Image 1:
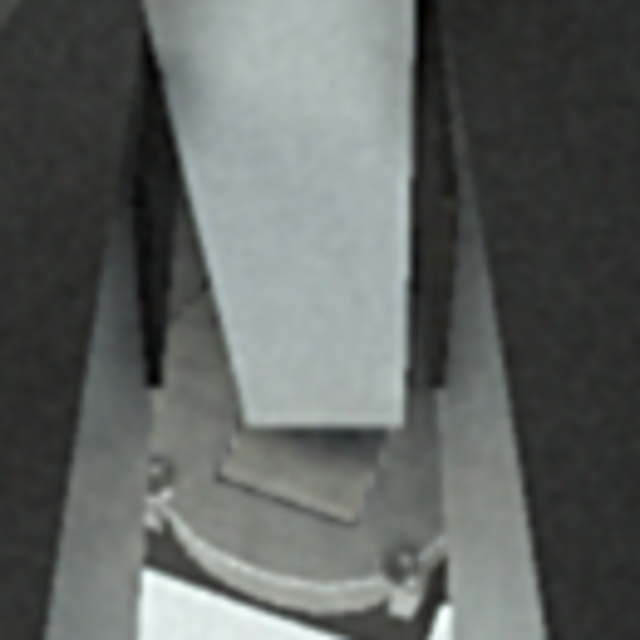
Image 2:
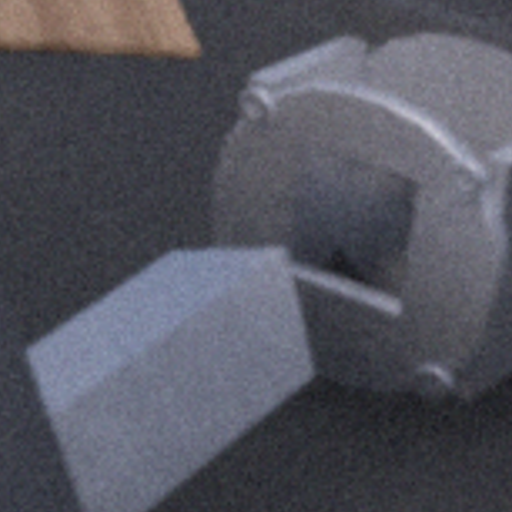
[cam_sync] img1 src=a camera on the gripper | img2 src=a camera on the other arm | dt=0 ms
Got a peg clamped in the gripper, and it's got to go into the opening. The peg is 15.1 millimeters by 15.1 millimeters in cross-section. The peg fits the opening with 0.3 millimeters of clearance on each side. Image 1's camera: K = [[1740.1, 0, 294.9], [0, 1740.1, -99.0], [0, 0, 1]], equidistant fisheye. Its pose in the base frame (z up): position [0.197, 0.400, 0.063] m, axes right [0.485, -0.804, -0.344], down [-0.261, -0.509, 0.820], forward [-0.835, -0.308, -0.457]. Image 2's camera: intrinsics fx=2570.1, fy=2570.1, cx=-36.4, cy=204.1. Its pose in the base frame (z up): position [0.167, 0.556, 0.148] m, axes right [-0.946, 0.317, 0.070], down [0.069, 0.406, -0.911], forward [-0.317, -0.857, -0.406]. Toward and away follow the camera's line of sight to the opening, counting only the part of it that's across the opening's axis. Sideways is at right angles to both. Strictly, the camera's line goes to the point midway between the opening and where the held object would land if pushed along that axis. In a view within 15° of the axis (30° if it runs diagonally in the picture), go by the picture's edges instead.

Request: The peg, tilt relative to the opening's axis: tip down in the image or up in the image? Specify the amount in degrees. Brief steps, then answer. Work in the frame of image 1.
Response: Tip at (325, 354)
50 mm back along its center line: (303, 131)
If it were straight, that would be at (326, 181)
The difference has a component of 51.2 px up in the image
At about 12.73 px/mm, that's 51.2 / 12.73 = 4.0 mm
Its back end leans asin(4.0 / 50) = 5° that way, so its tip points down in the image
Final answer: 5° down
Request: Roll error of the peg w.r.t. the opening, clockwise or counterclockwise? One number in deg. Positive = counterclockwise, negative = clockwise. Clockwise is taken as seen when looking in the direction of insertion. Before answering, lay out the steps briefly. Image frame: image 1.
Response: Across its tip, its midline runs from (249, 355) to (401, 352)
Matched to the opening, that would run from (254, 330) to (397, 377)
So it's rolled about 20° counterclockwise
Final answer: 20
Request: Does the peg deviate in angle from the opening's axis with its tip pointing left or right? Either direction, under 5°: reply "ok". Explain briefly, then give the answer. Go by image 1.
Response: Tip at (325, 354)
50 mm back along its center line: (303, 131)
If it were straight, that would be at (326, 181)
The difference has a component of 23.2 px left
At about 13.68 px/mm, that's 23.2 / 13.68 = 1.7 mm
Its back end leans asin(1.7 / 50) = 2° that way, so its tip points right
Final answer: ok
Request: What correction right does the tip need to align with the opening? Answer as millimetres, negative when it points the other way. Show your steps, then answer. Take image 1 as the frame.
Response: Tip at (325, 354), opening at (310, 434)
Gap along the axis ≈ 21.1 mm
Pushed straight in, it lands at (325, 401)
Its miss has a component of 14.9 px right
Scale that way ≈ 9.07 px/mm
Offset = 14.9 / 9.07 = 1.6 mm
Final answer: -1.6
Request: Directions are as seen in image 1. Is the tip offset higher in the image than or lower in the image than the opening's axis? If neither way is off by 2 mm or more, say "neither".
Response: Higher
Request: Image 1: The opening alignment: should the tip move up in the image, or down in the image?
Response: Down
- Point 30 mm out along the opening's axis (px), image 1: (308, 369)
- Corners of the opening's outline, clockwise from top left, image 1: (268, 347), (401, 392), (353, 523), (218, 475)
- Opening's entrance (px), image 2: (348, 227)
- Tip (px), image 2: (242, 312)
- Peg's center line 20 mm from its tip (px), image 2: (147, 383)
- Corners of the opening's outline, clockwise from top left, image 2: (300, 145), (415, 186), (396, 308), (284, 265)
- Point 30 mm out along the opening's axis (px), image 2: (203, 304)
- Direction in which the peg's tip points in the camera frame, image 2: [0.59, -0.35, 0.73]
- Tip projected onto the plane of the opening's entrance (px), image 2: (341, 257)
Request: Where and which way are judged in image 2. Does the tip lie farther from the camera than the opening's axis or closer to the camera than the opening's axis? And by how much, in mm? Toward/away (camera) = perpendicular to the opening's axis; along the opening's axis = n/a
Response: 3.0 mm farther
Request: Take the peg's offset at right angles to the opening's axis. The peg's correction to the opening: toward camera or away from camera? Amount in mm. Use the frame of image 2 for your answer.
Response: Toward camera, 3.0 mm.
